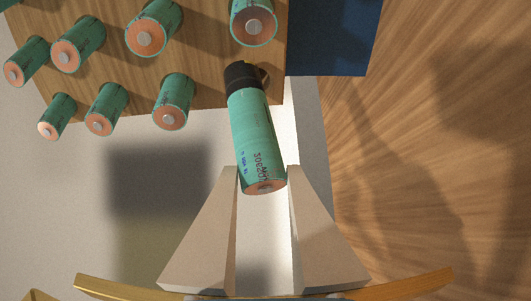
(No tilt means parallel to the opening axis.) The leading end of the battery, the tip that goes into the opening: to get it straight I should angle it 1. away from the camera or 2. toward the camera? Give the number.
1
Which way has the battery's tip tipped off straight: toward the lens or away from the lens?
Toward the lens, by 14°.
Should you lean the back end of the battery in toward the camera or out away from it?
toward
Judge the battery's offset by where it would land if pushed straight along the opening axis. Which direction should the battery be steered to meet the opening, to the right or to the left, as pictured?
It should be steered to the right.
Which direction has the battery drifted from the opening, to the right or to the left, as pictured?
It has drifted to the left.
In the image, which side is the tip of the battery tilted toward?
Left
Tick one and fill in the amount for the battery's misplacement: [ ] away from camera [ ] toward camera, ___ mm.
Toward camera, 12.7 mm
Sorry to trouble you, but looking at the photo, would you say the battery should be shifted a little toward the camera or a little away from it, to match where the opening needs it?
away
